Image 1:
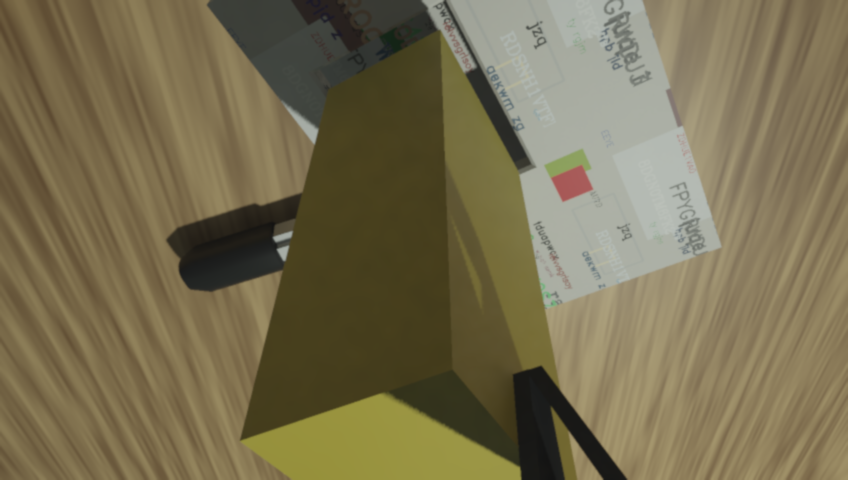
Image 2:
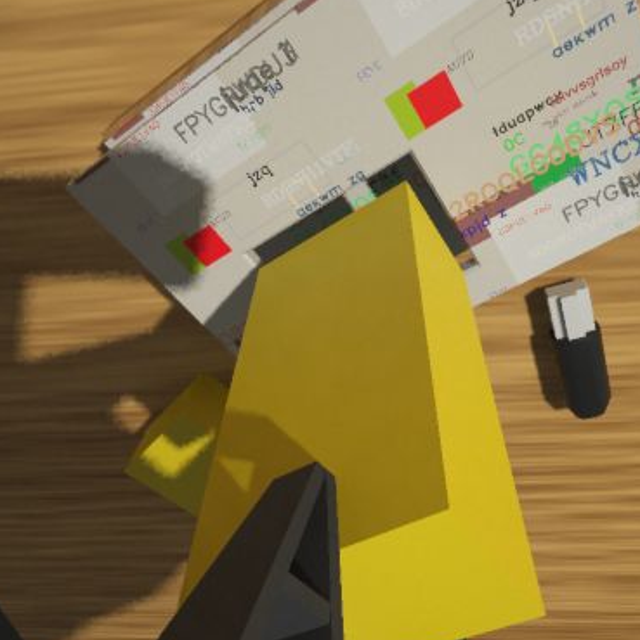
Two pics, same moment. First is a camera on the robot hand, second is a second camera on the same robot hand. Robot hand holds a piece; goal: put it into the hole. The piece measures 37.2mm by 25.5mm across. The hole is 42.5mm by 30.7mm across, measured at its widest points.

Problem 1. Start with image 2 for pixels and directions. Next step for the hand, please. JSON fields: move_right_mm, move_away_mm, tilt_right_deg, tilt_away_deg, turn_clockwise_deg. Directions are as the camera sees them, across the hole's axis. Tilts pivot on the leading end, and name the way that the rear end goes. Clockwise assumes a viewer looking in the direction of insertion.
{"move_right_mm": 0.0, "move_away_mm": 0.0, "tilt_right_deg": 0, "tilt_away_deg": 0, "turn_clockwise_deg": 0}
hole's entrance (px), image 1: [428, 122]
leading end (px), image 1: [428, 133]
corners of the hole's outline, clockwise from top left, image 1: [313, 74], [445, 1], [532, 166], [415, 216]
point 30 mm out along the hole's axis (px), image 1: [428, 206]
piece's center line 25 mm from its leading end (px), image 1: [428, 205]
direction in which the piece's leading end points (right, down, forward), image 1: [0.00, -0.66, 0.75]
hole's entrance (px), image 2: [362, 260]
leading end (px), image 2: [361, 271]
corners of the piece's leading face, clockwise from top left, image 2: [259, 268], [406, 180], [464, 273], [325, 345]
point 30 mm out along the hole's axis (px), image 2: [361, 342]
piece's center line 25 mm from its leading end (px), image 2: [361, 340]
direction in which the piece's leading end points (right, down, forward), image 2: [0.00, -0.66, 0.75]
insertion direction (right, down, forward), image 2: [0.01, -0.66, 0.75]
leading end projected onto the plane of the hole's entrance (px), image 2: [362, 260]
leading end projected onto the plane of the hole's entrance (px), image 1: [428, 122]
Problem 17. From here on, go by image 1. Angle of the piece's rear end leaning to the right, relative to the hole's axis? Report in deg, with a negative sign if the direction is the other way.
0
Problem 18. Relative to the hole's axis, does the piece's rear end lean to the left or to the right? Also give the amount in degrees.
0 degrees
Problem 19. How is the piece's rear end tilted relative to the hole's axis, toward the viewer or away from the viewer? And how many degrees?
0 degrees
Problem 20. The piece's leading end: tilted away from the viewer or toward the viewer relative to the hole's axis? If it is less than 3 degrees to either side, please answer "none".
none
